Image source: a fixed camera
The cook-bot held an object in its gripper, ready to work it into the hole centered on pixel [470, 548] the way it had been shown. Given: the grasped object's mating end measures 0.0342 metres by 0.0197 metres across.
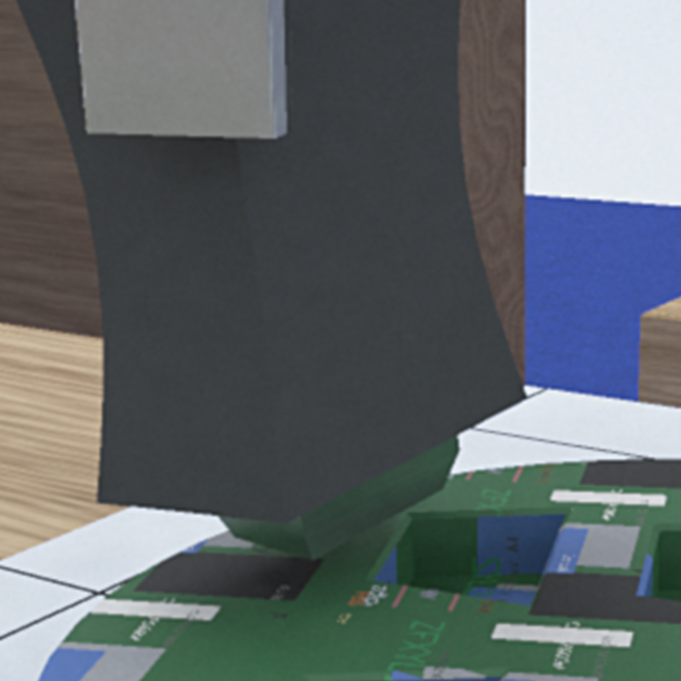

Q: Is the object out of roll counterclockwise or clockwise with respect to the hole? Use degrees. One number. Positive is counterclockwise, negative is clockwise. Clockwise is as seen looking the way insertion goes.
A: -23.5

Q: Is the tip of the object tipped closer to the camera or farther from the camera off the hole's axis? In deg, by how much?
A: Closer, 1.5°

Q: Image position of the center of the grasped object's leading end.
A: (330,518)

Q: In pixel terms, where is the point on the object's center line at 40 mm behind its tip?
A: (286,214)

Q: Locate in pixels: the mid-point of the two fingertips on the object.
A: (275,101)

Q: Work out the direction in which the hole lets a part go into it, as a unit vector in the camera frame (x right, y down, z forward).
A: [0.04, 0.93, 0.38]

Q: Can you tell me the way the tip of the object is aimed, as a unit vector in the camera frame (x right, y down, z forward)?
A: [0.14, 0.93, 0.35]

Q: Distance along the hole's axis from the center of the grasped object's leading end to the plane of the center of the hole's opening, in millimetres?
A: 4.8 mm

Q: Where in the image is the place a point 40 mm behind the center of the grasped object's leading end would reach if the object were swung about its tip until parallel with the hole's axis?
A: (319,213)

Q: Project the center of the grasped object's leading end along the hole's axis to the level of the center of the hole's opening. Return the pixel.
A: (332,552)
